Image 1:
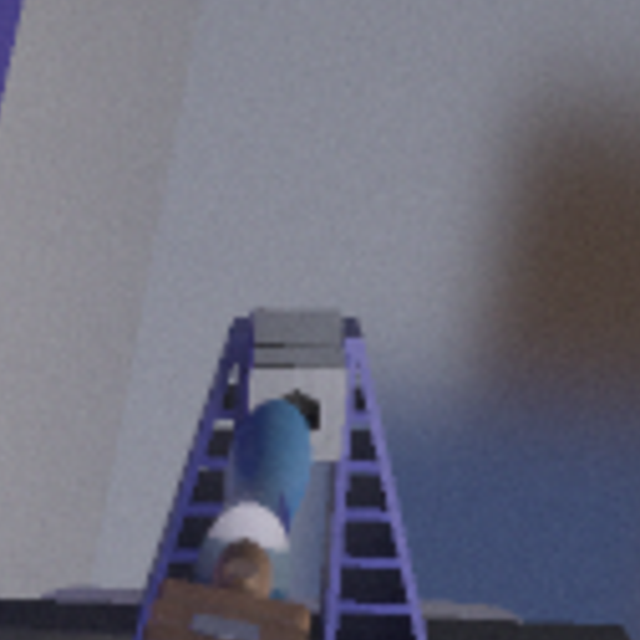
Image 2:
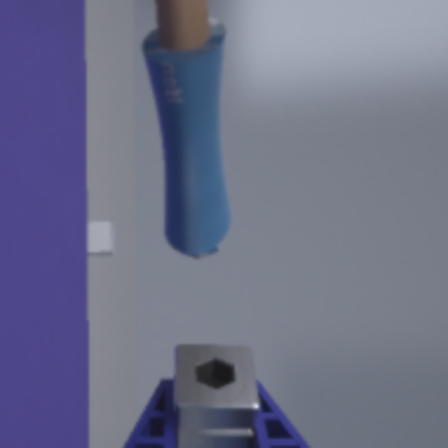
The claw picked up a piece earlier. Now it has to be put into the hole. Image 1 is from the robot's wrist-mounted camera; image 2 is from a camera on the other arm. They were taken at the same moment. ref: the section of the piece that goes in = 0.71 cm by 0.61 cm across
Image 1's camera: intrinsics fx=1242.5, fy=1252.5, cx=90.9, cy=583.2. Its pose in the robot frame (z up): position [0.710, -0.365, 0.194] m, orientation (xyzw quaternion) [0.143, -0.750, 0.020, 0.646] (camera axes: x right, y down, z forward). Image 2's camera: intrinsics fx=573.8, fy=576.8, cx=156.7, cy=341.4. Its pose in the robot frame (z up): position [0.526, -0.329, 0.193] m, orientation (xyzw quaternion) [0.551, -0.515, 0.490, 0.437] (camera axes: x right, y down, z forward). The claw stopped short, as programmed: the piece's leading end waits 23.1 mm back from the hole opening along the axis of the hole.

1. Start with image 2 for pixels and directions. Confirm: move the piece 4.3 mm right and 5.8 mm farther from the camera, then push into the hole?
Not yet. That move goes the wrong way. Swing the piece's back end 6 deg right, pivoting on its tip. Turn it 6 deg counterclockwise, as seen from its back end. Move the piece 4.3 mm right and 5.8 mm closer to the camera. Then push it straight in.
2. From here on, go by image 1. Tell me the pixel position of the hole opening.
(295, 415)
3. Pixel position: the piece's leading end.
(273, 449)
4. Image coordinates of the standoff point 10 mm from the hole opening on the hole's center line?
(296, 446)
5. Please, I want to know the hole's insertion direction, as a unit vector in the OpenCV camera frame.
[0.12, -0.56, 0.82]
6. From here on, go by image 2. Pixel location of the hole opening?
(215, 372)
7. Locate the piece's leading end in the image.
(199, 247)
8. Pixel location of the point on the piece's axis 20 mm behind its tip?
(190, 129)
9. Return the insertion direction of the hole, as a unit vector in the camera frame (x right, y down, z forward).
[0.00, 0.74, 0.67]
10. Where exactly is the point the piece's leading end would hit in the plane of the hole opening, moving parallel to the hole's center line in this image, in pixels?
(194, 349)
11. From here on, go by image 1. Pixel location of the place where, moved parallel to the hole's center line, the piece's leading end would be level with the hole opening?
(272, 377)
